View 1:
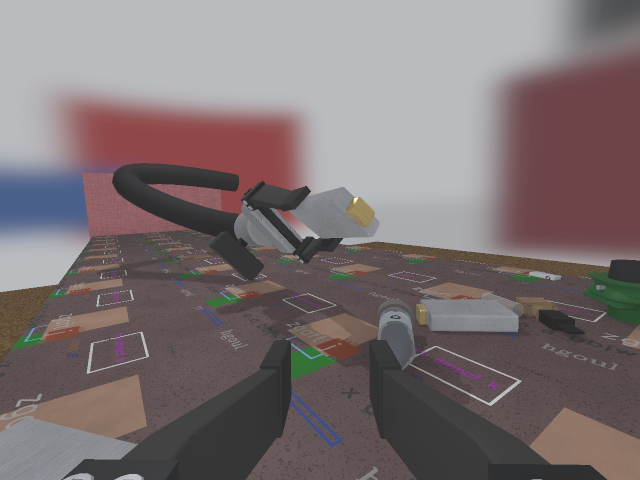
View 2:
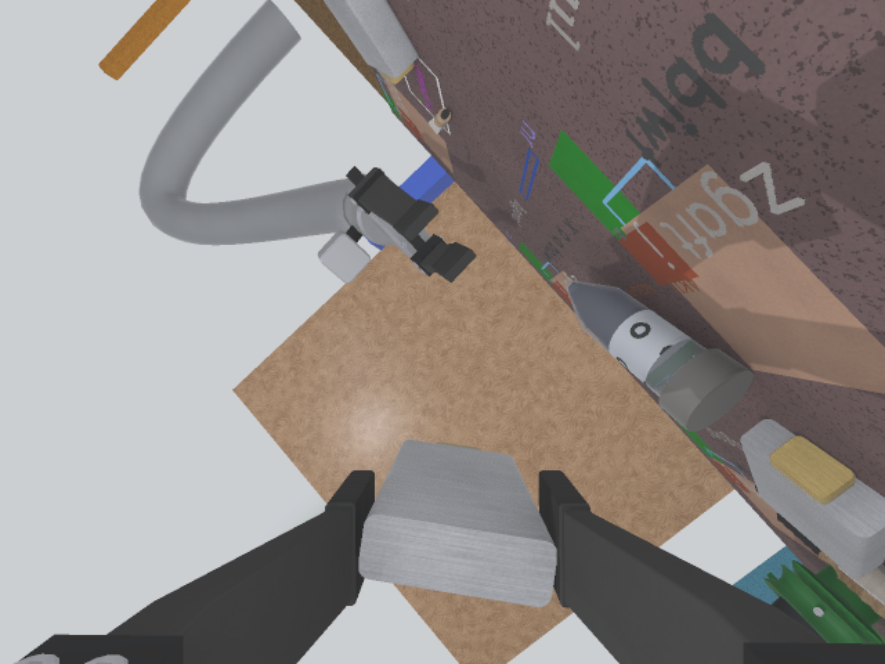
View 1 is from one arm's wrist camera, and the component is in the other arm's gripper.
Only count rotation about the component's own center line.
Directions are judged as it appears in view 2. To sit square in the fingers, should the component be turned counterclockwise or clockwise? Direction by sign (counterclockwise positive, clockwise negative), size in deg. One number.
9
